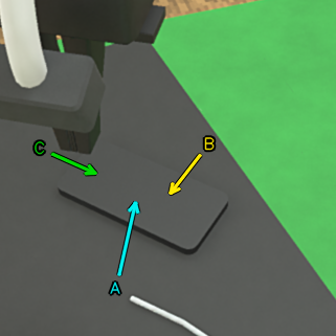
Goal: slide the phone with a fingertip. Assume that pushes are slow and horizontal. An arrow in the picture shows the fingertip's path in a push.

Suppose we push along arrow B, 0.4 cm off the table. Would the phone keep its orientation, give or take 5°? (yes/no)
no
